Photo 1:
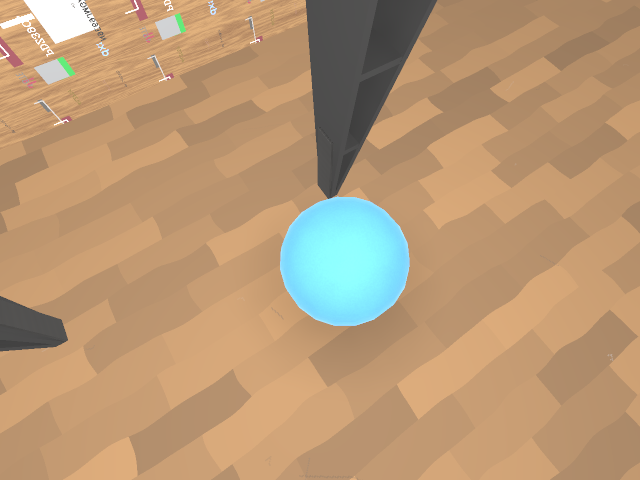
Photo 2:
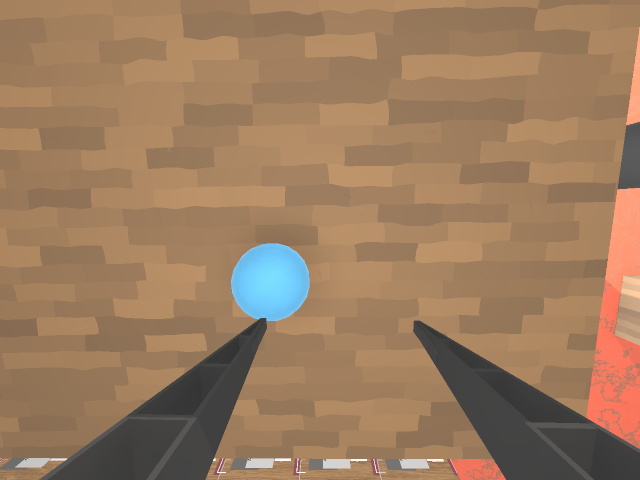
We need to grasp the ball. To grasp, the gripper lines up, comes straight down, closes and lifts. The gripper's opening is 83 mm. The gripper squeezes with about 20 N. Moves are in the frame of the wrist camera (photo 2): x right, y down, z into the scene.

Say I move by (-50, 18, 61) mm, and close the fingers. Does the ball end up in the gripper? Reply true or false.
false

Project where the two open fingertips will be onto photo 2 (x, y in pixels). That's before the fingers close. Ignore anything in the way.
(222, 319) and (323, 320)

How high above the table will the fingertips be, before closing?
43 mm

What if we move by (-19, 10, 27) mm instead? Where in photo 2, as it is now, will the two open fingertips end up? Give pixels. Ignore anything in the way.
(247, 324) and (369, 326)

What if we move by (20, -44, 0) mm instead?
(302, 246) and (448, 248)

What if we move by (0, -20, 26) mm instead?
(275, 280) and (398, 282)

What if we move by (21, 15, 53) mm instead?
(307, 319) and (413, 320)
